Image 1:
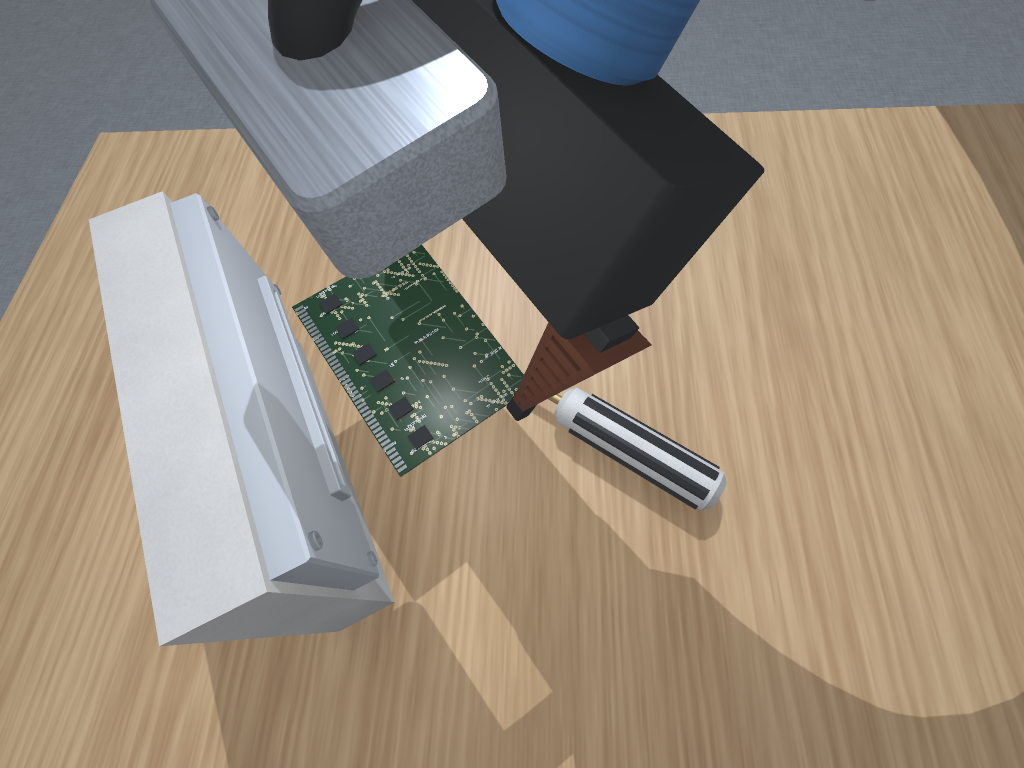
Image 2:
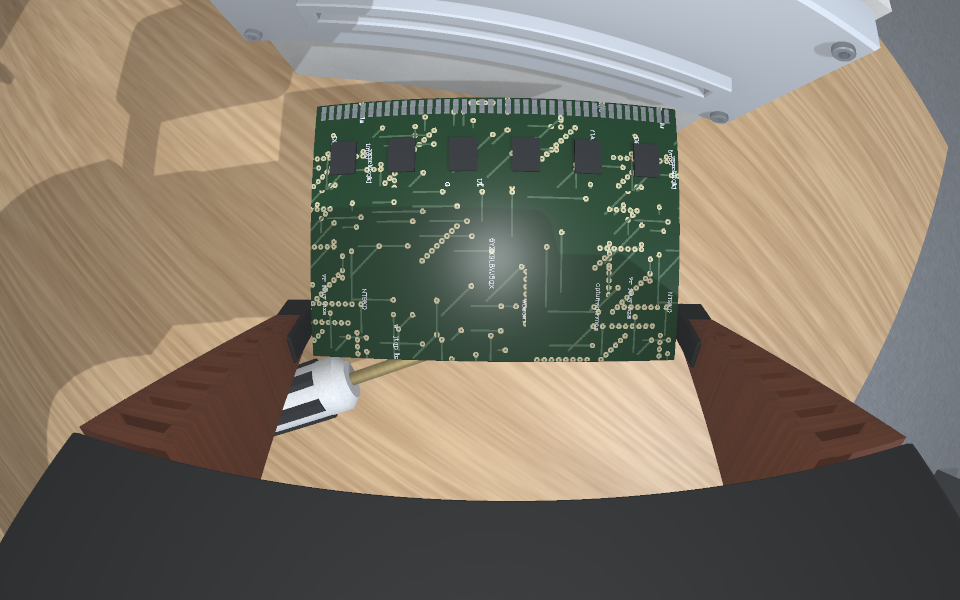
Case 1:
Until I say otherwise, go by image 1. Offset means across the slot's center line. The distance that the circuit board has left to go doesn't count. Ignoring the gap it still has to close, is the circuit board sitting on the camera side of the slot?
No
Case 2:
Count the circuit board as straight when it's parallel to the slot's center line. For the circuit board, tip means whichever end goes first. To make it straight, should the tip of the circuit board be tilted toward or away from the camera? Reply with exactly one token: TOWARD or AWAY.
AWAY
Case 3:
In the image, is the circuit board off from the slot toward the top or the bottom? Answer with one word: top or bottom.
bottom
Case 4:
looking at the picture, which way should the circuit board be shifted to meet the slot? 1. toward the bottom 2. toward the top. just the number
2
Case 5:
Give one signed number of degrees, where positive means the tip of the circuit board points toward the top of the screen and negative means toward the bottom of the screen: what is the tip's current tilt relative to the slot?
-7
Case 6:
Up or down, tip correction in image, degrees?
Up 7°
